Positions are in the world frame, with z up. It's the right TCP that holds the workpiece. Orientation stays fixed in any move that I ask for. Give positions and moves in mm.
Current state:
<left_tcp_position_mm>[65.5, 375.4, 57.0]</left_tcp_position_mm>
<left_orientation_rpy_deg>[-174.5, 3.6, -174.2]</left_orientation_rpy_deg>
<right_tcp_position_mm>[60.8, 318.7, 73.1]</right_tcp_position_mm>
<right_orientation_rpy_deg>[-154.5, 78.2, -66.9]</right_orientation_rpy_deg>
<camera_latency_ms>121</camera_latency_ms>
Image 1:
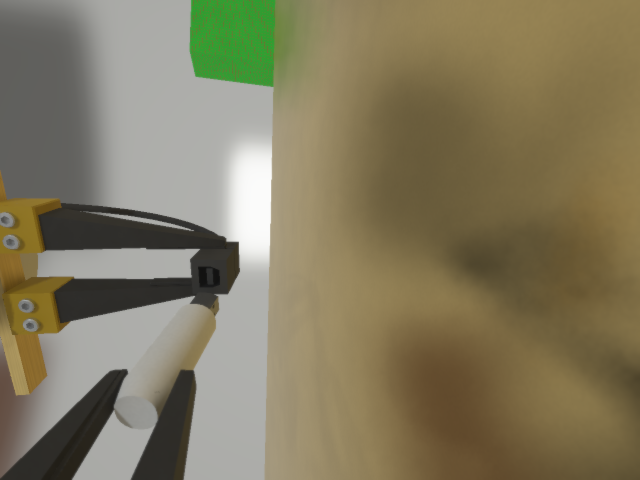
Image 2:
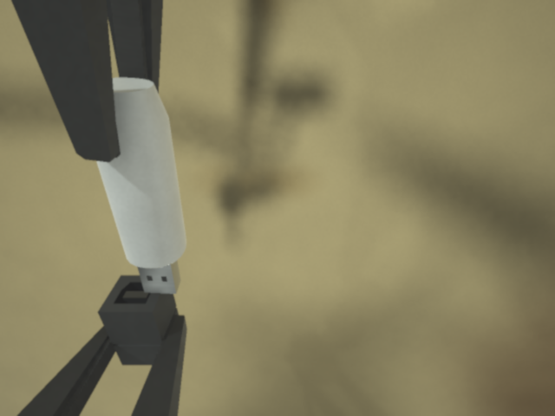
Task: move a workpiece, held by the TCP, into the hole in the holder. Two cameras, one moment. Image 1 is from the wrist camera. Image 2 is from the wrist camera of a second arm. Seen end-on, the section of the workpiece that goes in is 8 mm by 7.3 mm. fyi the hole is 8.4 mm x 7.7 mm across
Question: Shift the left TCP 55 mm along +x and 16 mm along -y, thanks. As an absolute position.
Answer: [120.5, 359.4, 57.0]
